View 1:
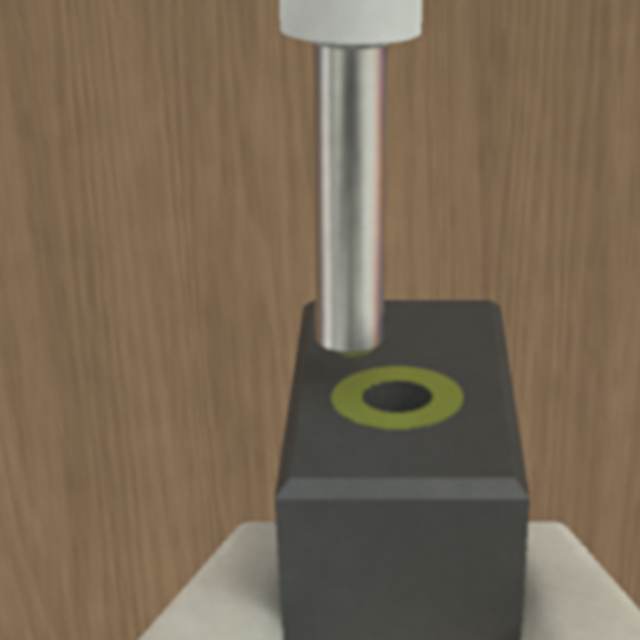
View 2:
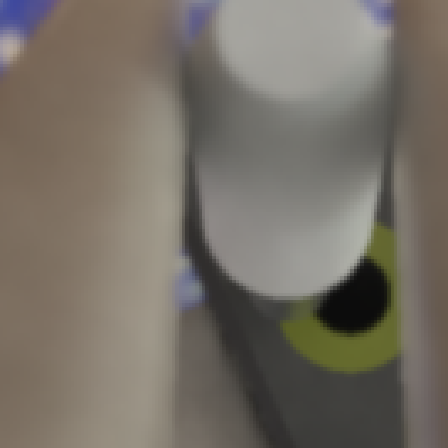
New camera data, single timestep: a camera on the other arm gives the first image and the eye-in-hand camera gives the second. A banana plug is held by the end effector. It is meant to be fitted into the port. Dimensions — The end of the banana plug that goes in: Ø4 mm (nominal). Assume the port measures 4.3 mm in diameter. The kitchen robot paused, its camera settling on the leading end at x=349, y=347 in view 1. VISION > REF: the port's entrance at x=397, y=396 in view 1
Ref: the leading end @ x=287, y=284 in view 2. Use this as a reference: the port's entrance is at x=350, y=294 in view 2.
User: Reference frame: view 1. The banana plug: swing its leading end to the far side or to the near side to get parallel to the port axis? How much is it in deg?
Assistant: Far side, 3°

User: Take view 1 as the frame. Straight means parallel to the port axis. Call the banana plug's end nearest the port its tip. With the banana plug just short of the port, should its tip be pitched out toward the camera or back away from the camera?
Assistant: Back away from the camera

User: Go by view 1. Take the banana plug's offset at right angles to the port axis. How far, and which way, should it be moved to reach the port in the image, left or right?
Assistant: 2.8 mm right

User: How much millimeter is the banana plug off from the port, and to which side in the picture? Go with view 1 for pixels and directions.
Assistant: 2.8 mm to the left

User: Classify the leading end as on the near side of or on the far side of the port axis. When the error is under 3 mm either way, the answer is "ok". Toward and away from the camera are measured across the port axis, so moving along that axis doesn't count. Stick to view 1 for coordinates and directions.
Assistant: ok

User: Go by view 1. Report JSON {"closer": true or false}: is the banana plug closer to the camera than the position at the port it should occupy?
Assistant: {"closer": false}
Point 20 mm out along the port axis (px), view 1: x=396, y=51
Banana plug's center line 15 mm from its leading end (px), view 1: x=350, y=88
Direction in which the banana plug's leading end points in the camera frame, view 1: [-0.02, 0.86, 0.51]
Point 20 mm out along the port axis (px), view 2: x=361, y=241
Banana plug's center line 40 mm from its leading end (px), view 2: x=289, y=89
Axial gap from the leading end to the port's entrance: 2.5 mm
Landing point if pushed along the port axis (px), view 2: x=287, y=290
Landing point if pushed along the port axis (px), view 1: x=350, y=384

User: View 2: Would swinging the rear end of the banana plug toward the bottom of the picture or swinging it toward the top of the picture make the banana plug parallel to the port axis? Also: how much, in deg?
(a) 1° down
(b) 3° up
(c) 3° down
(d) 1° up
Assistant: c

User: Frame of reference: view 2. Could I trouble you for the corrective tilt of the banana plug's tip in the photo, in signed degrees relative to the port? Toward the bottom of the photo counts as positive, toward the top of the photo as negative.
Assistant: -3°

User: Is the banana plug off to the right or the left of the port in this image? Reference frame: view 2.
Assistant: The left

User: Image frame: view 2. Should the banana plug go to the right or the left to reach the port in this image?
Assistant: The right
